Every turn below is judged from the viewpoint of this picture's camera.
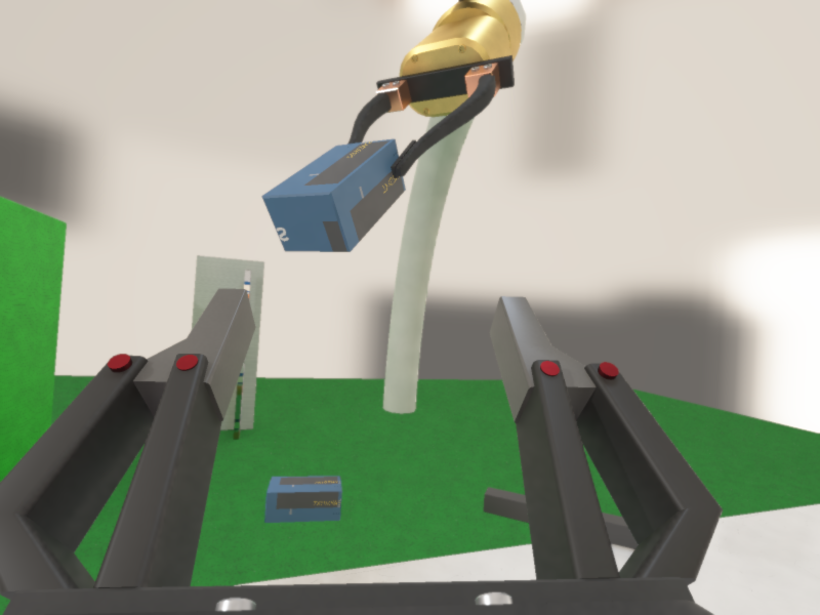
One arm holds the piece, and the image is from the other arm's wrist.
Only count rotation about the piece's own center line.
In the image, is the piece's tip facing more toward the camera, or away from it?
toward
